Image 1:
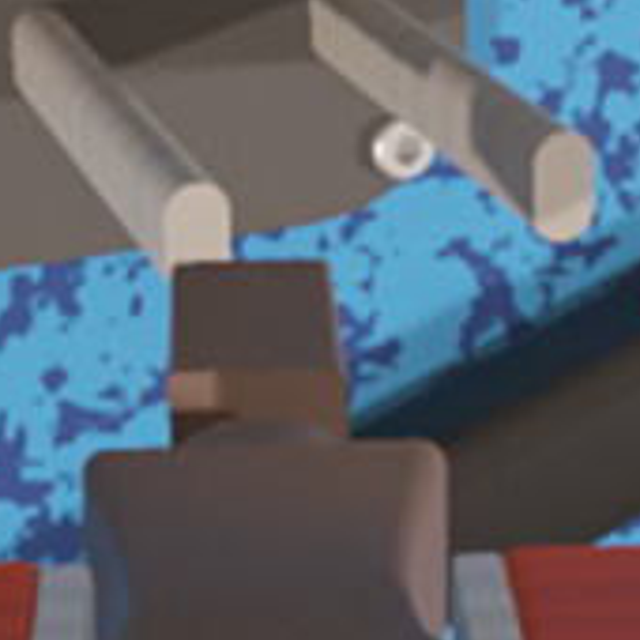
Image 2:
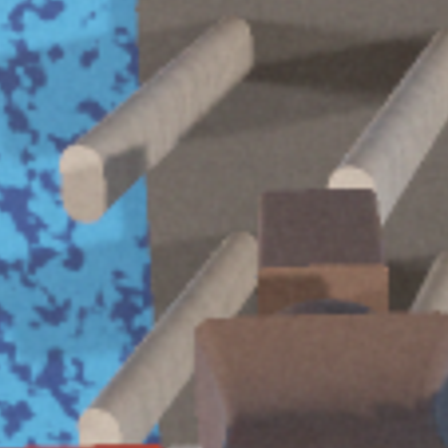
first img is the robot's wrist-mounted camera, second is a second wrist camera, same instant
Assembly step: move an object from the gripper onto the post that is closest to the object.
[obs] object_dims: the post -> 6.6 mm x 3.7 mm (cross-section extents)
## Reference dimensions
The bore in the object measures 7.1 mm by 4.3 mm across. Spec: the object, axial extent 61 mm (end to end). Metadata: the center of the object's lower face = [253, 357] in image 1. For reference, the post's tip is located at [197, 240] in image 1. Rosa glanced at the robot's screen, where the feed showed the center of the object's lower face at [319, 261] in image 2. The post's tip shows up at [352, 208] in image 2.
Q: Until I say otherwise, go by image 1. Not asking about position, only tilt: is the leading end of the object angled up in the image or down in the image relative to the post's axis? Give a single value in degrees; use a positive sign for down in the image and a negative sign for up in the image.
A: -1
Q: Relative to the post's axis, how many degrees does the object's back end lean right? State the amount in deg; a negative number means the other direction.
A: -17
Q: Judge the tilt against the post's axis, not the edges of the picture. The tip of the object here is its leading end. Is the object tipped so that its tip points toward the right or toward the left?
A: Its tip points toward the right.
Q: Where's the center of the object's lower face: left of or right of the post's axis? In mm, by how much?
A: left, 1.0 mm
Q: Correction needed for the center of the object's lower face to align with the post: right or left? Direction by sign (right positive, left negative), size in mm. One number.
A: 1.0
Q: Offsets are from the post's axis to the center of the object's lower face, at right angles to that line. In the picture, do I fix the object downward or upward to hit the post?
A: Fix it upward in the picture.
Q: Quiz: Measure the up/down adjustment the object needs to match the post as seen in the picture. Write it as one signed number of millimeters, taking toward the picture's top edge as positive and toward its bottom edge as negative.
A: +1.4 mm
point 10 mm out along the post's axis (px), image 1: [255, 309]
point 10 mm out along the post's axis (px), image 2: [315, 262]
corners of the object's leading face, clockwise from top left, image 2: [258, 189], [376, 185], [379, 332], [264, 335]
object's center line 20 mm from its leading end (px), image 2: [328, 406]
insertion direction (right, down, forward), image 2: [0.30, -0.24, 0.92]
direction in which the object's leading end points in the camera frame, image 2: [0.00, -0.24, 0.97]
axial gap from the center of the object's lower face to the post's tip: 12.6 mm
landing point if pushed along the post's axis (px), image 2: [365, 193]
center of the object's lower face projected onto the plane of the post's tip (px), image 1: [179, 265]
